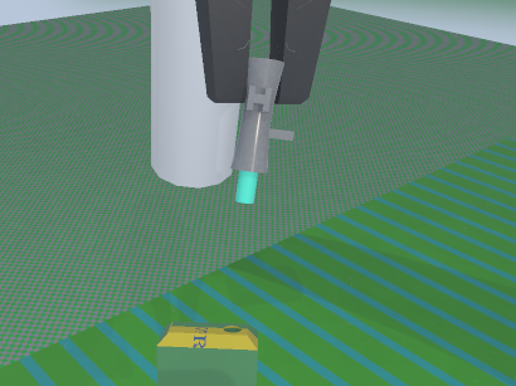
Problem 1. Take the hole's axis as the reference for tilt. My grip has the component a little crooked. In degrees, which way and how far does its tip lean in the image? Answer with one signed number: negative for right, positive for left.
6°
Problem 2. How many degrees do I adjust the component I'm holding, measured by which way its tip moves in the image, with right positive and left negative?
6°
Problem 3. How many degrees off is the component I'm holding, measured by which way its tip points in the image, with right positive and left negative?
-6°
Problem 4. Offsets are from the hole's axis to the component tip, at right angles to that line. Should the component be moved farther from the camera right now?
Yes
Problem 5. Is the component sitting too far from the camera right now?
No
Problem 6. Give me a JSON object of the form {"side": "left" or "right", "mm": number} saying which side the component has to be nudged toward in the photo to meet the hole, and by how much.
{"side": "left", "mm": 1.8}
